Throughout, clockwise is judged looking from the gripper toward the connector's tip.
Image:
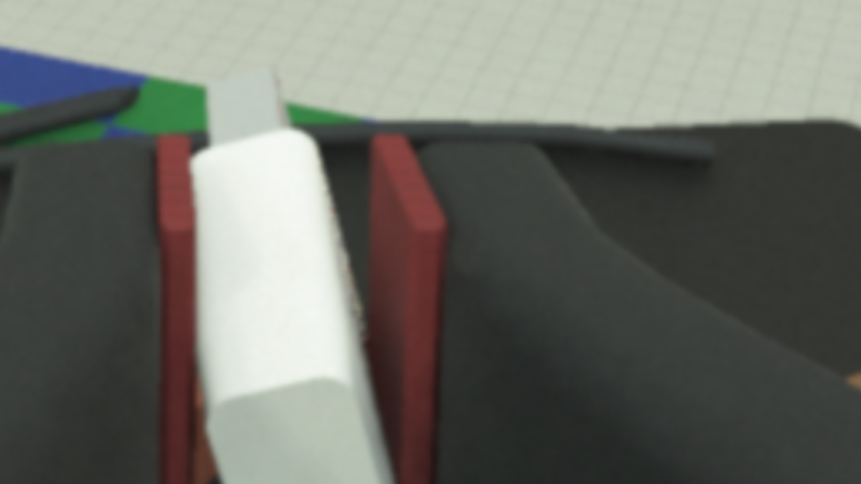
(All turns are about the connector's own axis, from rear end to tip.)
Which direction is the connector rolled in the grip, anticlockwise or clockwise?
anticlockwise
